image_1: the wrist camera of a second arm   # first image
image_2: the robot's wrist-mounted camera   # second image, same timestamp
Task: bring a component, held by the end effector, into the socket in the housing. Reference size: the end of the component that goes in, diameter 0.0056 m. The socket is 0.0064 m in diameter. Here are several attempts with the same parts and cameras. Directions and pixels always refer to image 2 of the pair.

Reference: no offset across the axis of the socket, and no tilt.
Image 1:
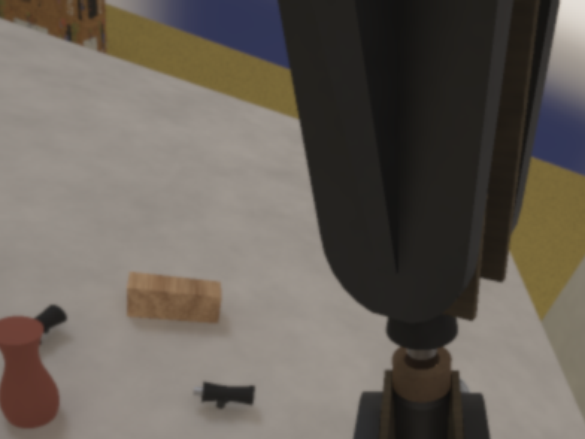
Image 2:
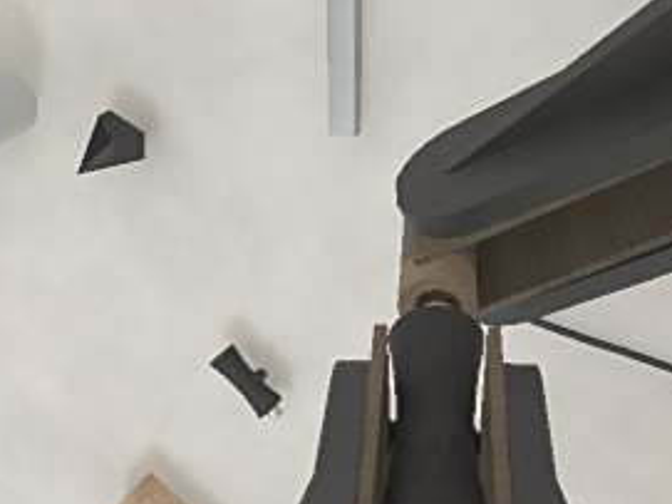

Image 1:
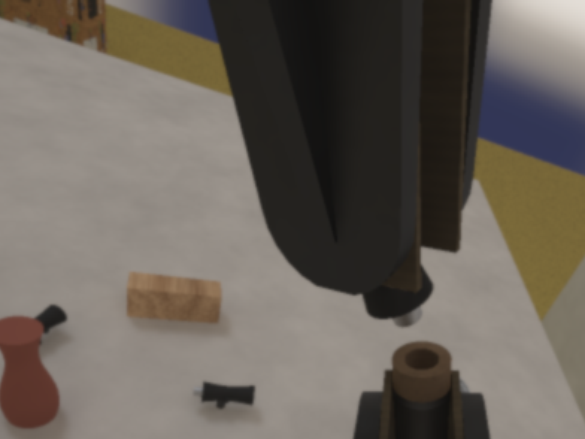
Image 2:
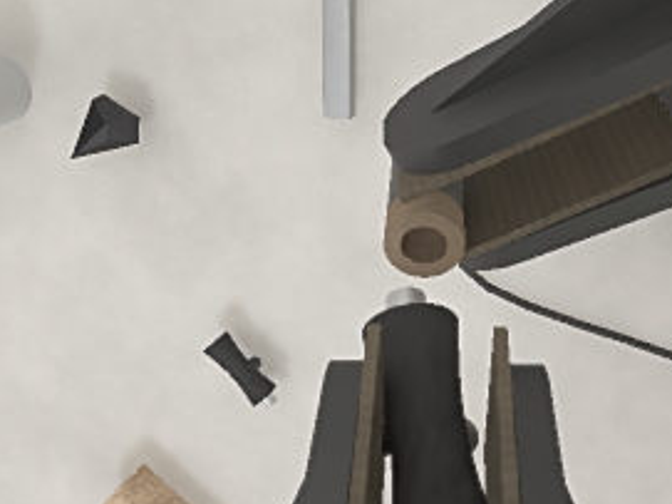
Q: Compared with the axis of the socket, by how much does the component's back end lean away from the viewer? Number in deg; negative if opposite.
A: 16
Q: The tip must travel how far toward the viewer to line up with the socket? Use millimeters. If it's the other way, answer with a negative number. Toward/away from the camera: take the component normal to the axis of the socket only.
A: 4
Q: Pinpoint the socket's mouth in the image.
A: [423, 246]
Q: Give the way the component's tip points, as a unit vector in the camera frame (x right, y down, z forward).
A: [-0.14, -0.83, 0.54]
